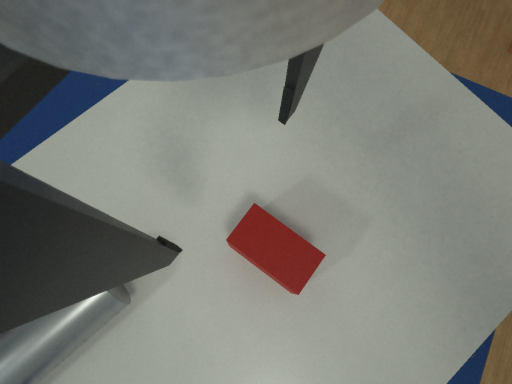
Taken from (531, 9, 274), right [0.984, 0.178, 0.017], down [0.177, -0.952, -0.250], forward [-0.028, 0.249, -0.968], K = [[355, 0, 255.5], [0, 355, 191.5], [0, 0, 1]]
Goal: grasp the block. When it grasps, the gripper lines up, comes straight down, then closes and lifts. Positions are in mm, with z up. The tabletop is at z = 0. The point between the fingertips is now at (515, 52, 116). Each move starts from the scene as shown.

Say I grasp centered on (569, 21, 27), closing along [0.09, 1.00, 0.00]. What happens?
A finger catches its edge, and pushes it aside.

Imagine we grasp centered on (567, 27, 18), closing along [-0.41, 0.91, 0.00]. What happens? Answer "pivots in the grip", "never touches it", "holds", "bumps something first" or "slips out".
slips out

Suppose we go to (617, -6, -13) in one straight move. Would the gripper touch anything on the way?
Yes.

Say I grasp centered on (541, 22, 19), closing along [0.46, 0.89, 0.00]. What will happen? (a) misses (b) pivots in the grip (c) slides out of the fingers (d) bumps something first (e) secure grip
e

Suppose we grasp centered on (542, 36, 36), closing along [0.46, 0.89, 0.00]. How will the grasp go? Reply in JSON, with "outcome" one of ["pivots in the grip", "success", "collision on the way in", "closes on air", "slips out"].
{"outcome": "success"}

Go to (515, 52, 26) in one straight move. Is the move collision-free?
Yes.
